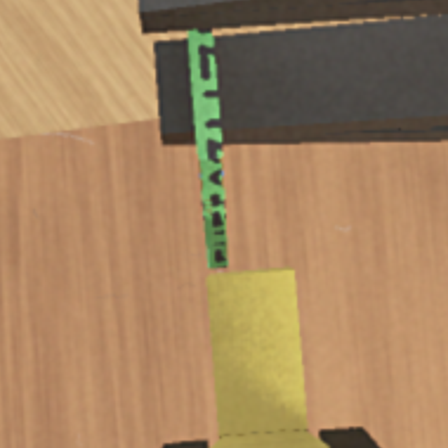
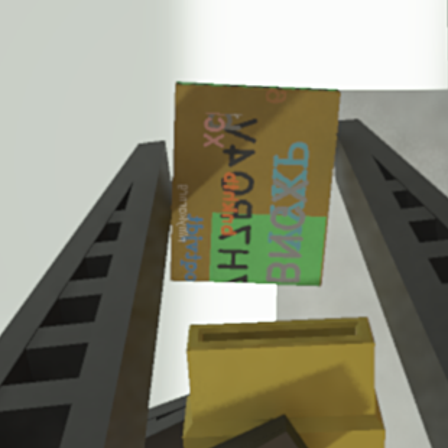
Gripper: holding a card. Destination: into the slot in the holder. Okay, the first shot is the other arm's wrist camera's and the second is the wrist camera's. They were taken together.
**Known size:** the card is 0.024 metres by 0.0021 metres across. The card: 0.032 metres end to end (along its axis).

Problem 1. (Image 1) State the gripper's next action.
Swing the card's tail end 6 degrees closer to the camera, pivoting on its leading end. Shift the card 2.9 mm right and 4.9 mm farther from the camera. Then guide it straight in.
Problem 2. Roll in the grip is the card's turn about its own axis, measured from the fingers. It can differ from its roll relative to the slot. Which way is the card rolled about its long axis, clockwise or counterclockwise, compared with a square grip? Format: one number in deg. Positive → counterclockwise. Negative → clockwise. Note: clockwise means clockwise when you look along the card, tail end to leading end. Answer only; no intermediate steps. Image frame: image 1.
0
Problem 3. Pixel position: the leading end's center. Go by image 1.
(214, 219)
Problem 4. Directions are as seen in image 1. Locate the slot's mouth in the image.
(253, 311)
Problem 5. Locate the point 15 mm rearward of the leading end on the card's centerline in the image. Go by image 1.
(202, 70)
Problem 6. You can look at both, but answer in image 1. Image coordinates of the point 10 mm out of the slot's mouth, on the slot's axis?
(245, 209)
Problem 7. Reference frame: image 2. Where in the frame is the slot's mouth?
(279, 331)
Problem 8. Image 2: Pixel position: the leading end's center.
(245, 281)
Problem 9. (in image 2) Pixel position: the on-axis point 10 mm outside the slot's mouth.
(276, 275)
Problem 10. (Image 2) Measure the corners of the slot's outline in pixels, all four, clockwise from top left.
(202, 330), (355, 323), (357, 332), (201, 339)
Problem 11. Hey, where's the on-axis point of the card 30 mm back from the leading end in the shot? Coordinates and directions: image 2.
(257, 99)
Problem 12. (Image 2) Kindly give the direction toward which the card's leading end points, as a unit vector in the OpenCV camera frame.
[-0.05, 0.94, 0.35]
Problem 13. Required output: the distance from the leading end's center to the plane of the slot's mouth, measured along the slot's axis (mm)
7.7 mm
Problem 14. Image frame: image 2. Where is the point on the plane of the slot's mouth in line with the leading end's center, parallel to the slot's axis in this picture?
(248, 323)
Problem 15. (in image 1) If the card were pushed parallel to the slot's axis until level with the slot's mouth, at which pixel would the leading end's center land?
(221, 301)
